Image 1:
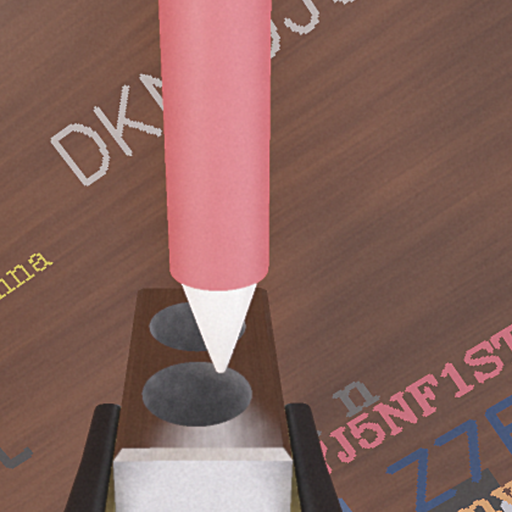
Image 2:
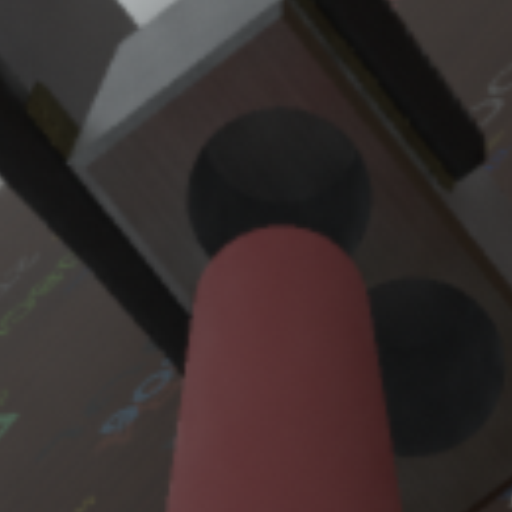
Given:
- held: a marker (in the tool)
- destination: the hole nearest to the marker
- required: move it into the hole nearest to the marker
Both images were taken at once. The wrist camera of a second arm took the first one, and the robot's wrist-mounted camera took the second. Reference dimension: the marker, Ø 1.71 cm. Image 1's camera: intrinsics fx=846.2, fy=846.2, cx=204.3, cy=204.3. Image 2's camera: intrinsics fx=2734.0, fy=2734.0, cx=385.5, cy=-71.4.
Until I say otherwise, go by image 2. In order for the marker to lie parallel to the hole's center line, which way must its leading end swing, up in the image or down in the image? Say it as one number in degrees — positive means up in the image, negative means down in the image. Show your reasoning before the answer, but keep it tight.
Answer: Leading end at (280, 268)
50 mm back along its center line: (282, 386)
If it were straight, that would be at (277, 398)
The difference has a component of 12.1 px up in the image
At about 11.26 px/mm, that's 12.1 / 11.26 = 1.1 mm
Its back end leans asin(1.1 / 50) = 1° that way, so its leading end points down in the image
=> +1
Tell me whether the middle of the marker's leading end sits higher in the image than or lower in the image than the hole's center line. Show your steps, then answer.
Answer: Leading end at (280, 268), hole at (279, 198)
Gap along the axis ≈ 0.8 mm
Pushed straight in, it lands at (280, 266)
Its miss has a component of 68.0 px down in the image
Scale that way ≈ 9.35 px/mm
Offset = 68.0 / 9.35 = 7.3 mm
=> Lower
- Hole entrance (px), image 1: (197, 392)
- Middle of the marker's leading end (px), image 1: (220, 369)
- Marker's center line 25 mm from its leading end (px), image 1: (218, 247)
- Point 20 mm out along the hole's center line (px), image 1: (196, 293)
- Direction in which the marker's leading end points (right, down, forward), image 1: [0.02, 0.92, 0.40]
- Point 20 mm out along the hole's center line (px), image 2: (278, 239)
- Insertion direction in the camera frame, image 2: [-0.03, -0.10, 0.99]
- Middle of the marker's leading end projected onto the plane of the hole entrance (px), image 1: (220, 373)
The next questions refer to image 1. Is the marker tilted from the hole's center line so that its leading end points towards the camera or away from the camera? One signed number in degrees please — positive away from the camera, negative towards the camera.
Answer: +1
